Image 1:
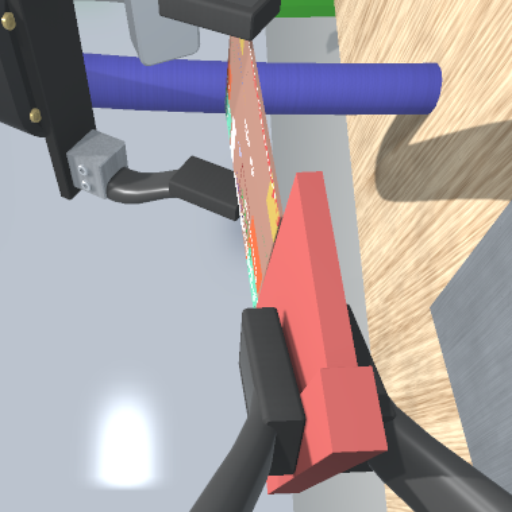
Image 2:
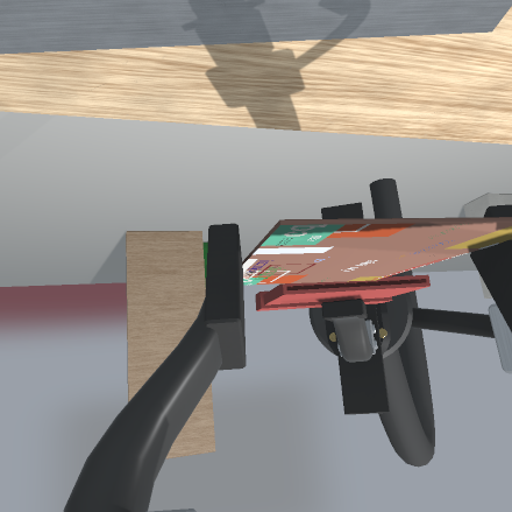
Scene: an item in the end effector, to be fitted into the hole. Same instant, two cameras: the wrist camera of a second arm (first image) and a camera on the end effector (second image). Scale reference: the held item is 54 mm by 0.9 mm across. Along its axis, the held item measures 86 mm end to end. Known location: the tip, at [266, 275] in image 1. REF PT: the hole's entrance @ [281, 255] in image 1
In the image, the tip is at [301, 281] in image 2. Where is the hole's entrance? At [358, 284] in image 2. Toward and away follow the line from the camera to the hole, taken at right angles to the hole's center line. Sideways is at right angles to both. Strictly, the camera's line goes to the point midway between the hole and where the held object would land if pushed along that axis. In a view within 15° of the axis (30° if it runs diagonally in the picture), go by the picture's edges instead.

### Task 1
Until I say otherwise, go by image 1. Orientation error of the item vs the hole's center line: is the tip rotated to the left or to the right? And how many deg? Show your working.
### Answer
Tip at [266, 275]
50 mm back along its center line: [243, 128]
If it were straight, that would be at [248, 127]
The difference has a component of 5.1 px to the left
At about 3.39 px/mm, that's 5.1 / 3.39 = 1.5 mm
Its tail end leans asin(1.5 / 50) = 2° that way, so its tip points to the right
Answer: 2° right
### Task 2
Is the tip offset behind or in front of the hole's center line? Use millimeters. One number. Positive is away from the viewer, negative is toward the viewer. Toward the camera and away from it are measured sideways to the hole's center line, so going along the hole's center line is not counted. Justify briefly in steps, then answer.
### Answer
Image 1: tip at [266, 275], hole at [281, 255]
Image 2: tip at [301, 281], hole at [358, 284]
Let g be the gap along the axis, d the offset away from image 1's camera, and s the offset to the right in image 1
s ≈ -4.0 mm
In image 1 it looks -4.4 mm out along the axis: 0.88 g - 0.48 d - 0.01 s = -4.4
In image 2 it looks -17.7 mm out along the axis: 0.41 g - 0.81 d + 0.43 s = -17.7
Solving: g = 7.9 mm, d = 23.7 mm
Answer: +23.7
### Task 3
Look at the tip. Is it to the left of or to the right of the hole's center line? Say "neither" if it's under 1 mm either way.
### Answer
left
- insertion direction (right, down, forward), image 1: [0.04, 0.92, -0.38]
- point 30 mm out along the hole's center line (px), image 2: [396, 270]
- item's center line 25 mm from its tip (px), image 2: [324, 271]
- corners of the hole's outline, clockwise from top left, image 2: [288, 286], [424, 278], [424, 282], [289, 290]
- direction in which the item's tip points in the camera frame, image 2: [-0.17, 0.22, 0.96]
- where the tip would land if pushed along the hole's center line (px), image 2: [295, 285]
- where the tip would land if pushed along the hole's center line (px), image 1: [269, 301]
